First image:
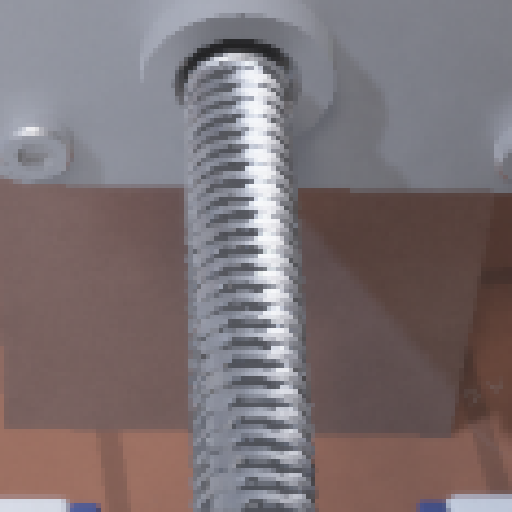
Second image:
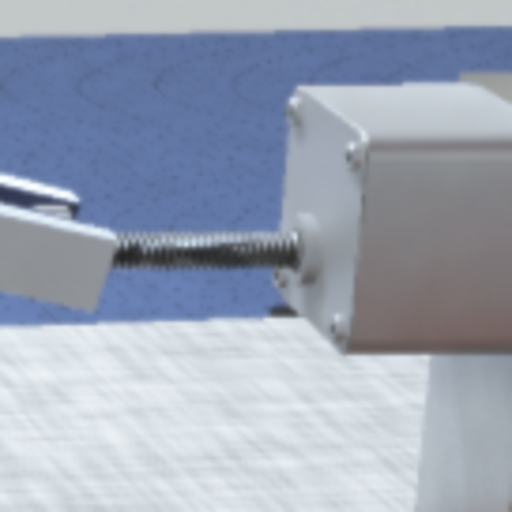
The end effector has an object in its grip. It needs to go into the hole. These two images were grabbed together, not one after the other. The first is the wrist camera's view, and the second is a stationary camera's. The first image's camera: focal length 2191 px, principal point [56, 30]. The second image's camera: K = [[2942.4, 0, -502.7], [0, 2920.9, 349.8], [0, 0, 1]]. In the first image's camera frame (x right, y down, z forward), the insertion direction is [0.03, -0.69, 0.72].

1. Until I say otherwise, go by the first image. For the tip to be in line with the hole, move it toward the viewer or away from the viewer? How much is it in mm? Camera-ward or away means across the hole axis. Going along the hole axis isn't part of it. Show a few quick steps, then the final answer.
The first image: tip at [237, 86], hole at [237, 84]
The second image: tip at [294, 250], hole at [295, 250]
Let g be the gap along the axis, d the offset away from the first image's camera, and s the offset to the right in the first image
s ≈ 0.0 mm
In the first image it looks 0.1 mm out along the axis: 0.71 g + 0.71 d = 0.1
In the second image it looks 0.0 mm across the axis (down is positive): 0.98 d + 0.2 s = 0.0
Solving: g = 0.1 mm, d = 0.0 mm
Answer: 0.0 mm
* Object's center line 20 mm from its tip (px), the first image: [245, 294]
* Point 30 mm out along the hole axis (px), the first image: [250, 413]
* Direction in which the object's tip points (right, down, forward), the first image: [0.03, -0.69, 0.73]
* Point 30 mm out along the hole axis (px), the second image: [148, 251]
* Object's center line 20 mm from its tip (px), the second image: [196, 250]
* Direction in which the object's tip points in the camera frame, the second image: [1.00, -0.01, 0.03]
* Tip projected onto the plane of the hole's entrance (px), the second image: [295, 250]
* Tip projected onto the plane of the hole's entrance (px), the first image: [237, 84]
